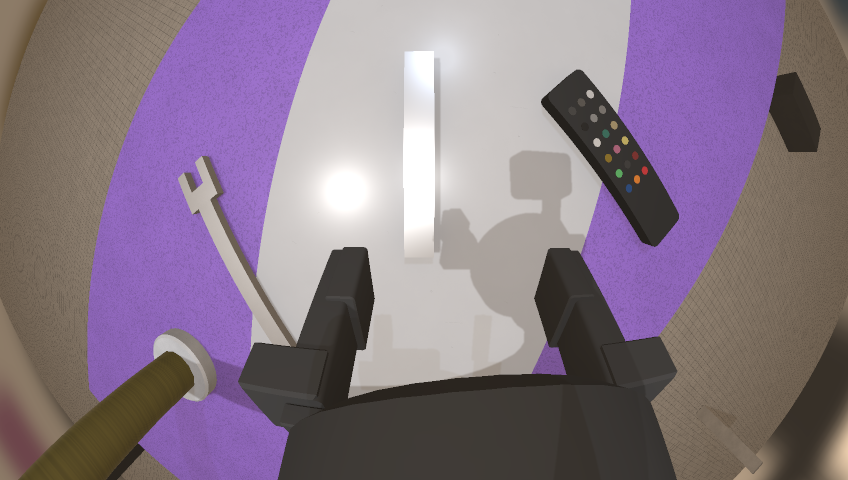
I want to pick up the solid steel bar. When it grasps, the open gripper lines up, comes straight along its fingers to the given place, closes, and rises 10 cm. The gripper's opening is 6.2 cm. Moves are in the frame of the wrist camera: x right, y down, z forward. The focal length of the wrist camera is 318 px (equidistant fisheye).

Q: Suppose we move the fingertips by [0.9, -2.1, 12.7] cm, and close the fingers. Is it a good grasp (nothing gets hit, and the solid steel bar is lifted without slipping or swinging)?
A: No.

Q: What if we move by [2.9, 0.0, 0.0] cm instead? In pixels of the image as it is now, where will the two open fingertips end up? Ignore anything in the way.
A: [451, 275] and [604, 272]

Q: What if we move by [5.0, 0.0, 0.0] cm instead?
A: [508, 274] and [643, 270]
